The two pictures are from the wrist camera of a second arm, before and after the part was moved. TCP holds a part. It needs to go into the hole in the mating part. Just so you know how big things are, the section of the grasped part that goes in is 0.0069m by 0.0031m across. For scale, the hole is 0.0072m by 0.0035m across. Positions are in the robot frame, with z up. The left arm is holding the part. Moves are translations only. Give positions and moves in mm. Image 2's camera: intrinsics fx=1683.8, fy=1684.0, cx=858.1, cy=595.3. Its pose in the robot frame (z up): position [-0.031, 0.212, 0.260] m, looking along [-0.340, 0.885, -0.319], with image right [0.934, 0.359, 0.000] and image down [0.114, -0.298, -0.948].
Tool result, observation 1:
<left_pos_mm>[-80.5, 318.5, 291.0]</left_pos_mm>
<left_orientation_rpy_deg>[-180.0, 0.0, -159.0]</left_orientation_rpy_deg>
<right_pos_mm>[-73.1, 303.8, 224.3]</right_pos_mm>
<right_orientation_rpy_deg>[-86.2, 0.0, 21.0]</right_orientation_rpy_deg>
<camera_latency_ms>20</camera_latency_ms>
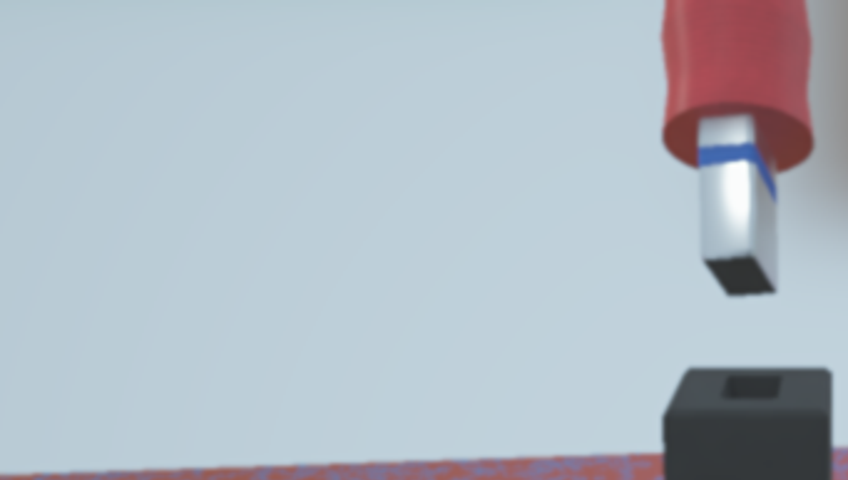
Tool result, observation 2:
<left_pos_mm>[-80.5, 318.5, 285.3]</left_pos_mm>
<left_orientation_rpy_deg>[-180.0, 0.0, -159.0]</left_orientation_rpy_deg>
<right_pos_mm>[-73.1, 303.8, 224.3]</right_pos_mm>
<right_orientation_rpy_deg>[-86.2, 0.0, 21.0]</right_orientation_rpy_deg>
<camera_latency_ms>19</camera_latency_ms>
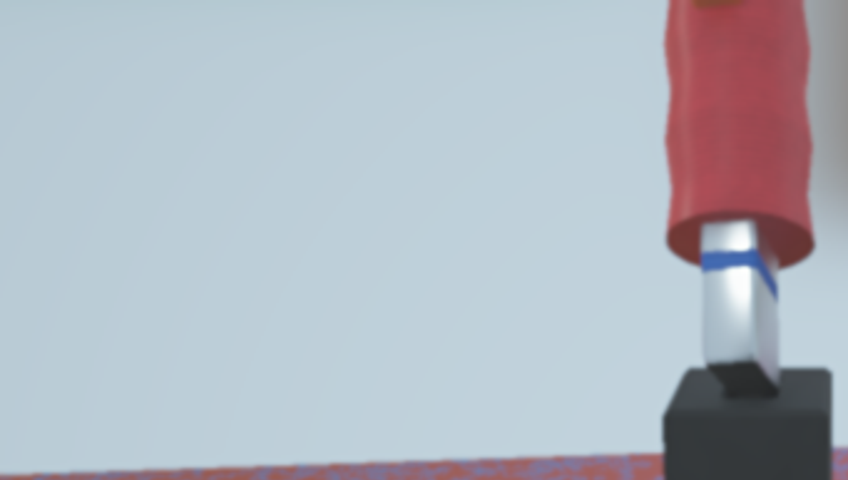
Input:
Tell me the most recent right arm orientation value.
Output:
[-86.2, 0.0, 21.0]
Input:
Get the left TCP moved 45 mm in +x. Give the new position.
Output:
[-35.5, 318.5, 285.3]
